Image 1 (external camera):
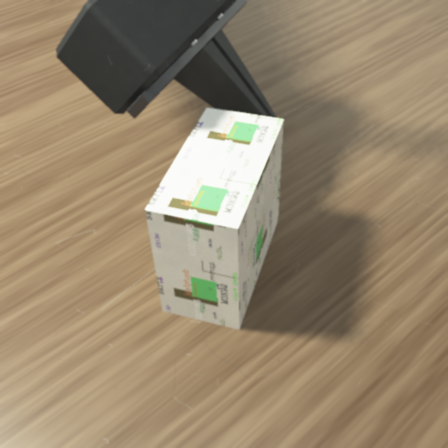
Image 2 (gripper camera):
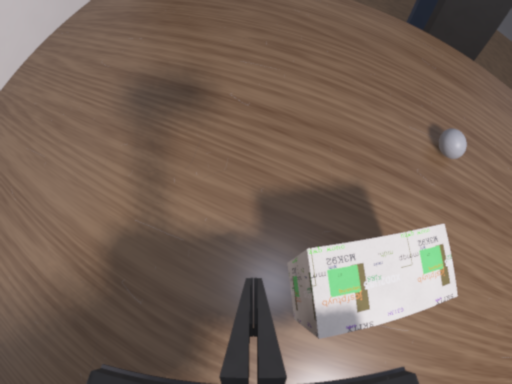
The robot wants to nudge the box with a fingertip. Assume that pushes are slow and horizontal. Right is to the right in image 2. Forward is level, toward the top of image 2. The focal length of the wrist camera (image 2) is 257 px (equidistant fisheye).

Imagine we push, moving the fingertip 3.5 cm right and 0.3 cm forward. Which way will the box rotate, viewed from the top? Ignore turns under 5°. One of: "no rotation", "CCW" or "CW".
no rotation

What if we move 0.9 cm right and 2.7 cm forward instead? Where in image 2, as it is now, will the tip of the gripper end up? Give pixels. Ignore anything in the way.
(269, 238)
